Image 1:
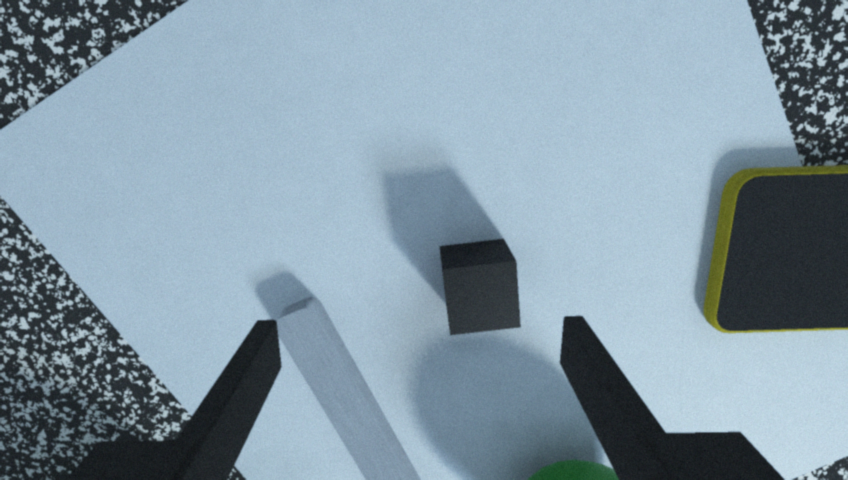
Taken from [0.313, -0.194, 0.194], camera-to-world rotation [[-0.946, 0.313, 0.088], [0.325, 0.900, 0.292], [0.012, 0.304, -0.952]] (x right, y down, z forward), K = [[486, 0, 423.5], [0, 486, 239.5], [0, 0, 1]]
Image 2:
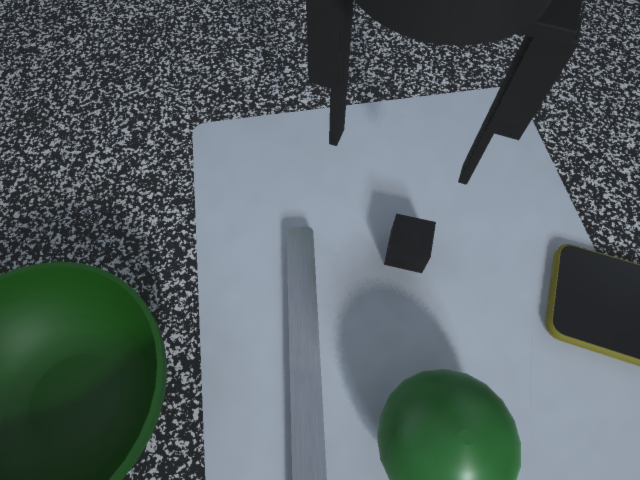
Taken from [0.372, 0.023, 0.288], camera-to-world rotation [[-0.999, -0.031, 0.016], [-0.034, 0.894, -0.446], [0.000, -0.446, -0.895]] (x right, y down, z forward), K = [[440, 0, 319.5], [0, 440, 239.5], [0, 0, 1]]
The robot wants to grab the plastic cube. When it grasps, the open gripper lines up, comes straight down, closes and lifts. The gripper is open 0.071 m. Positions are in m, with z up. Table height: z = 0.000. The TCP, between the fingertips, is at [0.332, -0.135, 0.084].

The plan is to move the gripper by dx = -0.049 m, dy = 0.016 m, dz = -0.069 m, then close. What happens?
A finger hits the plastic cube on the way in.
